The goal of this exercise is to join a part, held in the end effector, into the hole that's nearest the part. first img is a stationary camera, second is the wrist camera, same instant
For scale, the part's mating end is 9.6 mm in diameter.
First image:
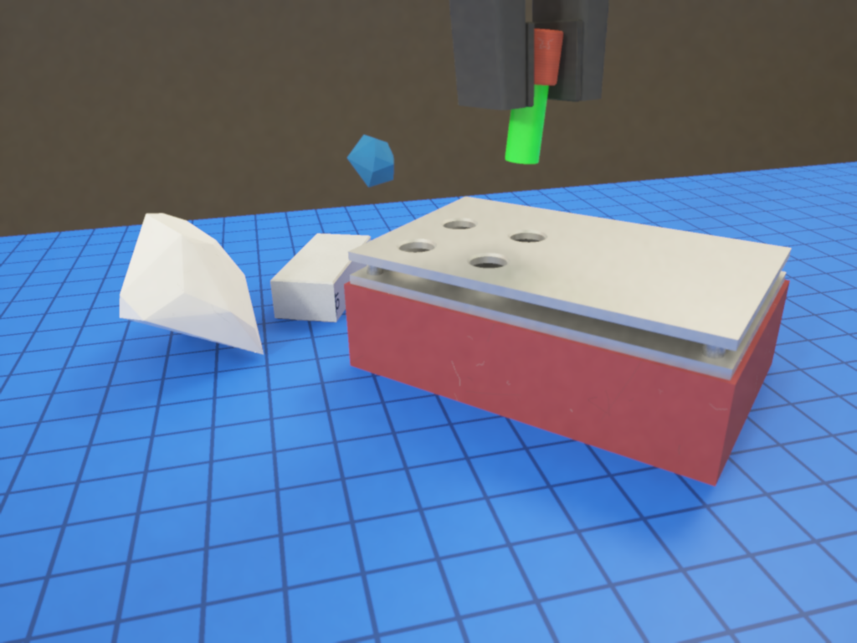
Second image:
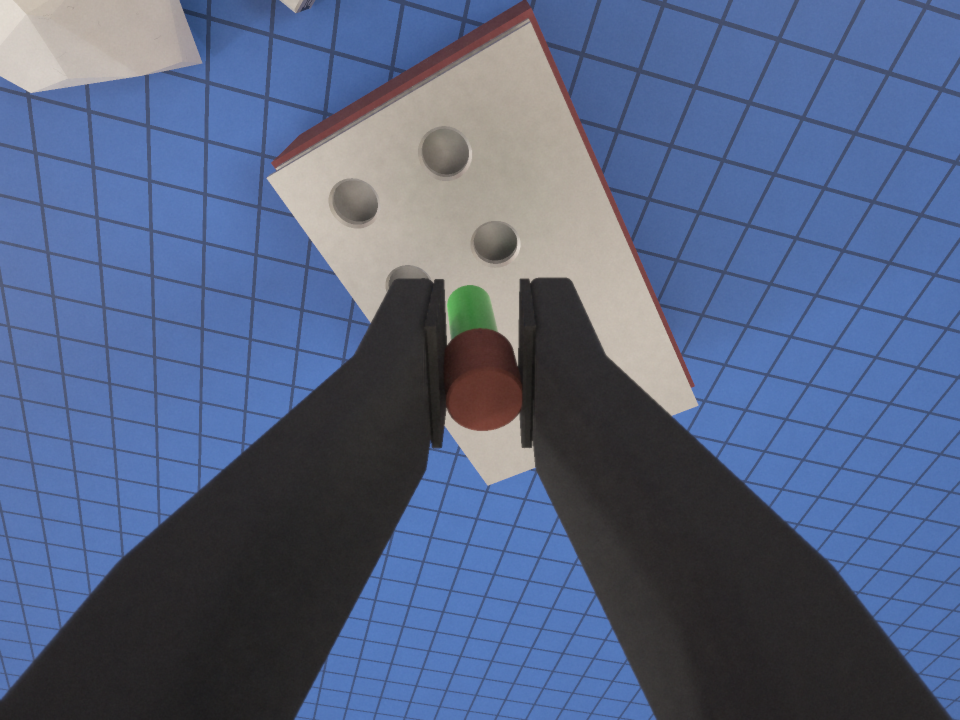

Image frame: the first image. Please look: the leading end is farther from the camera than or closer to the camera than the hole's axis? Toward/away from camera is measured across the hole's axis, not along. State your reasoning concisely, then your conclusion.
The first image: leading end at (521, 160), hole at (527, 235)
The second image: leading end at (469, 305), hole at (495, 244)
Let g be the gap along the axis, d the offset away from the first image's camera, and s the offset to the right in the first image
s ≈ -2.6 mm
In the first image it looks 21.6 mm out along the axis: 0.95 g + 0.32 d = 21.6
In the second image it looks 12.7 mm out along the axis: 0.39 g - 0.74 d + 0.56 s = 12.7
Solving: g = 24.8 mm, d = -6.1 mm
Answer: Closer

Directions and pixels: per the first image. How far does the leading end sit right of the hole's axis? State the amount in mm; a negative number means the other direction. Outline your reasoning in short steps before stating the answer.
Leading end at (521, 160), hole at (527, 235)
Gap along the axis ≈ 24.9 mm
Pushed straight in, it lands at (518, 242)
Its miss has a component of 8.6 px left
Scale that way ≈ 3.28 px/mm
Offset = 8.6 / 3.28 = 2.6 mm
Answer: -2.6

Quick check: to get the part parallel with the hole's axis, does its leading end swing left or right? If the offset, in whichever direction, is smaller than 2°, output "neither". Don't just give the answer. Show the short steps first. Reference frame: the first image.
Leading end at (521, 160)
30 mm back along its center line: (535, 49)
If it were straight, that would be at (525, 49)
The difference has a component of 10.0 px right
At about 3.72 px/mm, that's 10.0 / 3.72 = 2.7 mm
Its rear end leans asin(2.7 / 30) = 5° that way, so its leading end points left
Answer: Right
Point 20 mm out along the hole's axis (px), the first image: (530, 172)
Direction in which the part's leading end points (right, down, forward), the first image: [-0.08, 0.92, 0.38]
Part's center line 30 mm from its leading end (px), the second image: (482, 384)
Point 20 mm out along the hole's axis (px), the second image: (495, 280)
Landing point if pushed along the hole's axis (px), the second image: (472, 257)

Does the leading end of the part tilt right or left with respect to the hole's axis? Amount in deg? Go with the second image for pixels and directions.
Left, 6°
